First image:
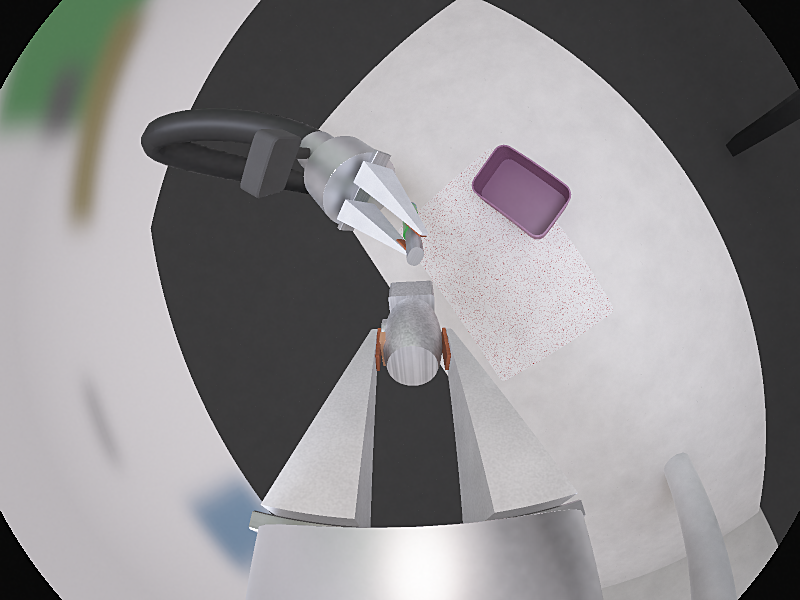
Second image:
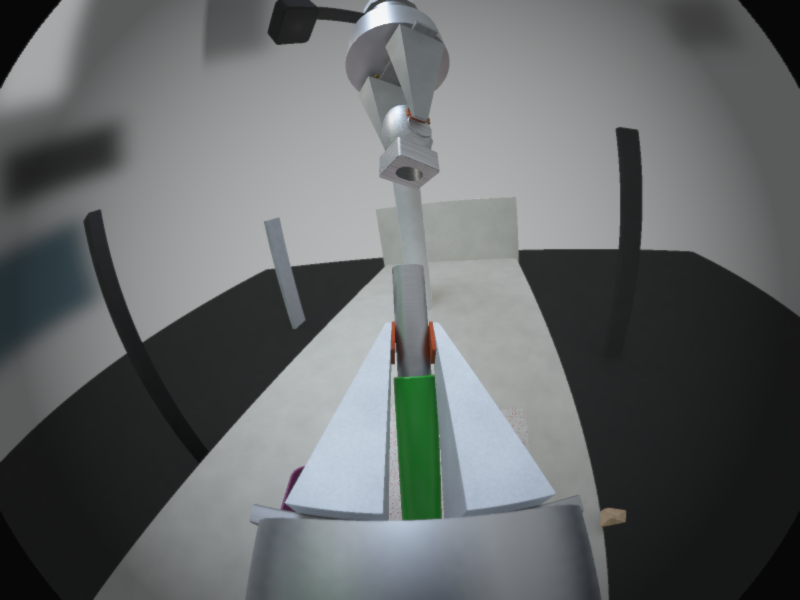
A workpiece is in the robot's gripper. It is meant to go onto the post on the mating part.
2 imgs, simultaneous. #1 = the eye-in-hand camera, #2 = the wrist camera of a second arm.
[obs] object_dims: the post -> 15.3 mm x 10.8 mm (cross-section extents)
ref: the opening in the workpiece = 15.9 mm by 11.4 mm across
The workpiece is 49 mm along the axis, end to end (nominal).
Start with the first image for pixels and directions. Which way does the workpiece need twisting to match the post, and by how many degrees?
Clockwise, 29°
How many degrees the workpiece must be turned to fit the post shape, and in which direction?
29° clockwise
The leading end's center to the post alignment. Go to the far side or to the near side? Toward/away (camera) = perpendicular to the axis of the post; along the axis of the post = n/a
near side
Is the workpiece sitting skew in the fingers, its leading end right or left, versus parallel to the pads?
right
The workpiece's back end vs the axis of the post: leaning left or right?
left
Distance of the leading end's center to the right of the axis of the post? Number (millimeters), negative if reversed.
-4.5
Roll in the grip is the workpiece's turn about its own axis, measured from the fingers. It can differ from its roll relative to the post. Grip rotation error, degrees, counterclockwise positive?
+4°
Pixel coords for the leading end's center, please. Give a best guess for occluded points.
(412,302)
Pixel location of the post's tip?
(415,256)
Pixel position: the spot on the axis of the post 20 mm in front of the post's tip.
(416,269)
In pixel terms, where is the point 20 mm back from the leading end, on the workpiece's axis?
(412,324)
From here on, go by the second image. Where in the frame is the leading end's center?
(409,174)
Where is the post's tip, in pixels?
(407,268)
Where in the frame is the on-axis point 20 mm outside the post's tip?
(405,231)
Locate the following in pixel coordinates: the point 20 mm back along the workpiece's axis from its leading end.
(407,148)
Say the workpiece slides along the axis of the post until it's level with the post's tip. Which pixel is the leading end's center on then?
(417,266)
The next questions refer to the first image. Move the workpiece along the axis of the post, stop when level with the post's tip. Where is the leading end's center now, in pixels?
(409,260)
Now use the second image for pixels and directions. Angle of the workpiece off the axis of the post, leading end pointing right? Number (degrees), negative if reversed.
-1
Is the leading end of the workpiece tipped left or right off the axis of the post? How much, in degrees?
1° left
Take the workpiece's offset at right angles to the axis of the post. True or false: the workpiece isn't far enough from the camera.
True
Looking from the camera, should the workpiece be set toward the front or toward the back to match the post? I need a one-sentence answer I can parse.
It should be set toward the back.
